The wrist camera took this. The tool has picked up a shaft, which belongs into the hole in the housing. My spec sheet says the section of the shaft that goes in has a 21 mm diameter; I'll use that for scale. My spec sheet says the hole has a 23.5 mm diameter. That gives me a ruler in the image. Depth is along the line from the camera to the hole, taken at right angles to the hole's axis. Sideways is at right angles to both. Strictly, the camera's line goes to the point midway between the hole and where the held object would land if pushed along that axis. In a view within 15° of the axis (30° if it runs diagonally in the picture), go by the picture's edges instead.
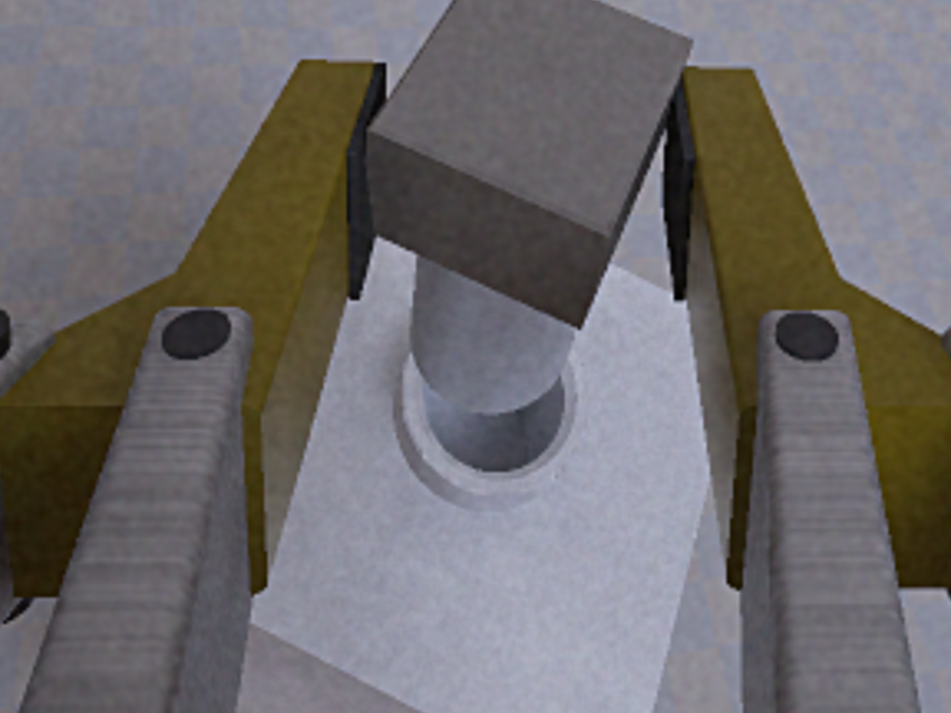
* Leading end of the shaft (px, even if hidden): (490, 335)
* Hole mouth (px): (497, 389)
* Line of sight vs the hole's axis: 26°
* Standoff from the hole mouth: 0.0414 m
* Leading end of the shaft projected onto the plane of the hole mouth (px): (426, 458)
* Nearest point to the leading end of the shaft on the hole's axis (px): (568, 264)
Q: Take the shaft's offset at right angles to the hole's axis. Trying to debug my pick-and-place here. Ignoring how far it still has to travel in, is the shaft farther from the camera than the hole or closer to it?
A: Closer
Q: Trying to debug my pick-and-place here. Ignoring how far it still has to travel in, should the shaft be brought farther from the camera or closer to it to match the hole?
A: Farther
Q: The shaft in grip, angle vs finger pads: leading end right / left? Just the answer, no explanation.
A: Left
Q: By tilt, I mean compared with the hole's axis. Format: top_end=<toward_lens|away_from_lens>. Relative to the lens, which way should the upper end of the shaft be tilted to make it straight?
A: top_end=away_from_lens
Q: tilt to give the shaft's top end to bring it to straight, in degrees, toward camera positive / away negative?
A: -4°
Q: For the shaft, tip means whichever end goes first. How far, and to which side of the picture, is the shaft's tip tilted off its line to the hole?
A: 7° to the right
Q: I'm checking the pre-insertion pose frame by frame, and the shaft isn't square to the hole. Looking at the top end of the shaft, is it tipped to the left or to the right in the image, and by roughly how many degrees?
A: To the left, about 7°
